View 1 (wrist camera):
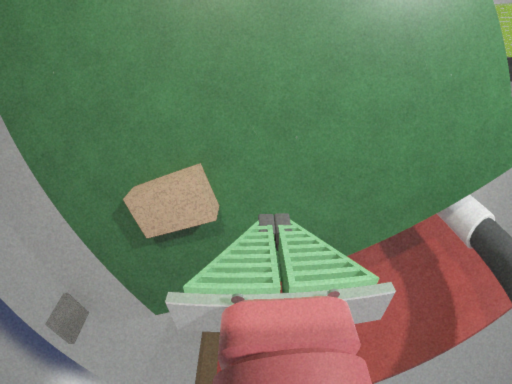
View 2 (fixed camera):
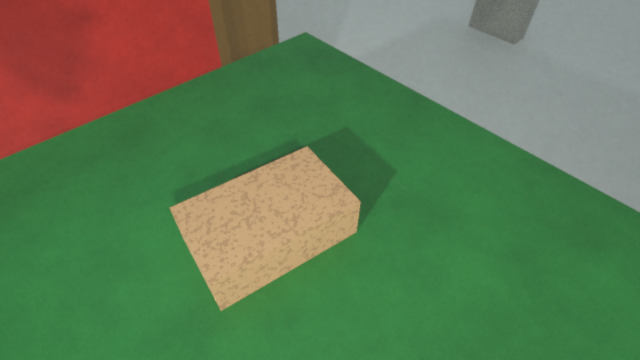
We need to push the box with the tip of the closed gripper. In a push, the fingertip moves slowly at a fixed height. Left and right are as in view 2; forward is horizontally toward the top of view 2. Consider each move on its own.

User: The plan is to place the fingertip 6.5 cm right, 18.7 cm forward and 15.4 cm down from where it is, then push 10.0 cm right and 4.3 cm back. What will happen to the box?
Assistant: It slides, and turns clockwise by about 35° (seen from above).

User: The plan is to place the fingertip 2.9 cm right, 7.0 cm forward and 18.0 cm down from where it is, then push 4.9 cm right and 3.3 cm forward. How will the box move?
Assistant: It slides along with almost no turn.

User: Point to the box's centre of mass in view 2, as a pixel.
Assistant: [268, 220]
